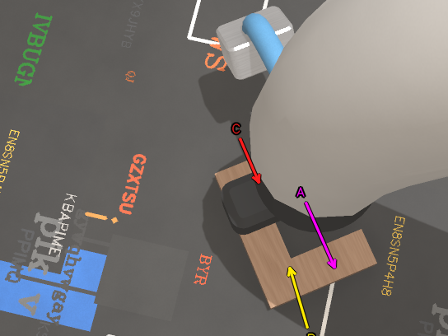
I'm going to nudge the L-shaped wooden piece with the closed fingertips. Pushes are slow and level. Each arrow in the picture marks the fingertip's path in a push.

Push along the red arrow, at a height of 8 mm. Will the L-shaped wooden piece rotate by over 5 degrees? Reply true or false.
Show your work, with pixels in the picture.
The push goes from (240, 139) to (258, 182).
In the picture, it goes mostly down.
The center of mass is at (284, 243).
The push's line passes through the center of mass.
Pushing down, through the center of mass, slides it with almost no turn.
Answer: false
